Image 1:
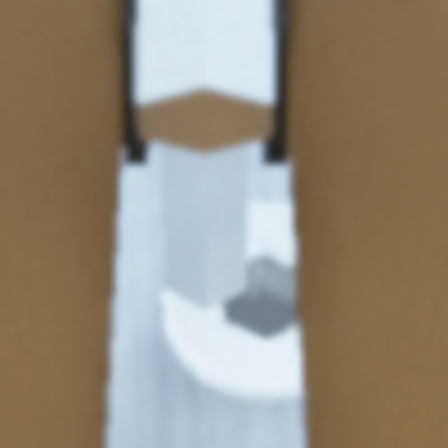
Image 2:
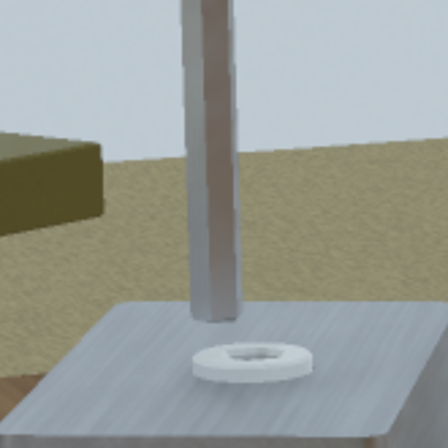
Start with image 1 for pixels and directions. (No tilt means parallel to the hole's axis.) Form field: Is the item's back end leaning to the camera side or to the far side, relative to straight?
The back end leans 2.4° to the camera side.
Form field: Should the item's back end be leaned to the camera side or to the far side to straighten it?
The back end should be leaned 2.4° to the far side.
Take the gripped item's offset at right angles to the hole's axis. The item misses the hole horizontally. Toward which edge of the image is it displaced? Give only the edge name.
left
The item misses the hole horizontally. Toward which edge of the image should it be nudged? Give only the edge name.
right
